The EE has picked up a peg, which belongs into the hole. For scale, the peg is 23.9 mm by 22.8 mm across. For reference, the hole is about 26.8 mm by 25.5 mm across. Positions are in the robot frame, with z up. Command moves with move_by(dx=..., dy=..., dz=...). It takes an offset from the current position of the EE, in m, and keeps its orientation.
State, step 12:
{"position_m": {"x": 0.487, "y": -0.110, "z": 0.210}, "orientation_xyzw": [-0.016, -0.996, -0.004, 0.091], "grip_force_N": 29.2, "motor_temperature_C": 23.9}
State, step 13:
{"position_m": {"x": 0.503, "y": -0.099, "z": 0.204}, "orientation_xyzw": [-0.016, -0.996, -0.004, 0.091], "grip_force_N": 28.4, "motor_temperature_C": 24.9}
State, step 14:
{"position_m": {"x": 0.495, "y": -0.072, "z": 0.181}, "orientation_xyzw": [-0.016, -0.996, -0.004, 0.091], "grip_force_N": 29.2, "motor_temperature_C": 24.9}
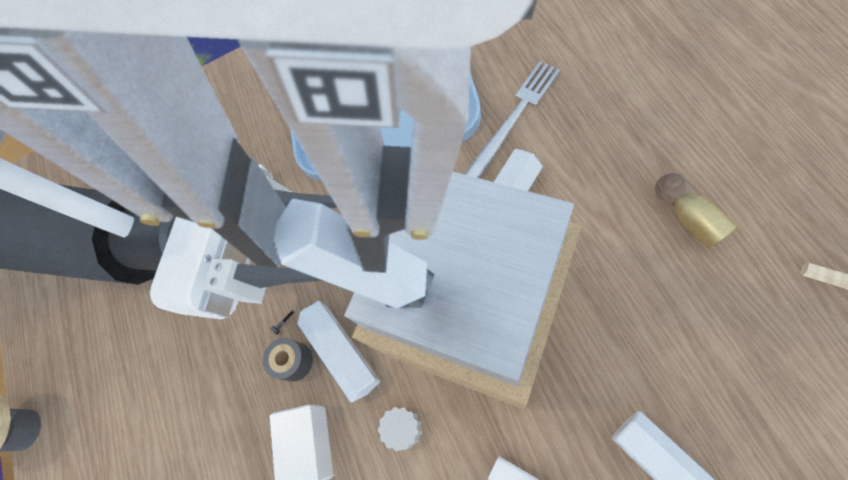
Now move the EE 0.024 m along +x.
move_by(dx=0.024, dy=0.000, dz=0.000)
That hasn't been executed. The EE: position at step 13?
{"x": 0.503, "y": -0.099, "z": 0.204}
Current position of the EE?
{"x": 0.495, "y": -0.072, "z": 0.181}
